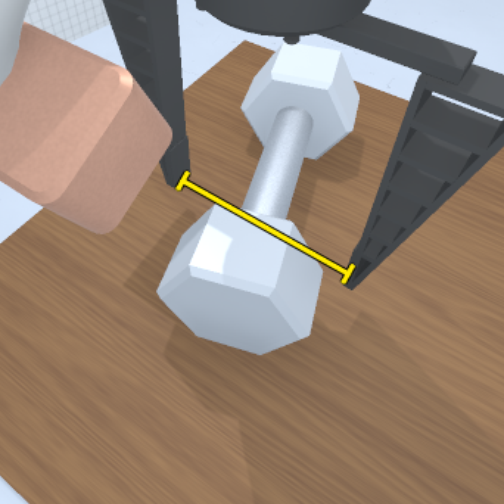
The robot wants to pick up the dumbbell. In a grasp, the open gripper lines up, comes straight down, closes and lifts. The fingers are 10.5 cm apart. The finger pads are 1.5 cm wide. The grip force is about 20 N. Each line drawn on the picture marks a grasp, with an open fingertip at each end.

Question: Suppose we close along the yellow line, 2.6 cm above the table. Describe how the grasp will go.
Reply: It swings in the fingers, since they grip too far from its center of mass.
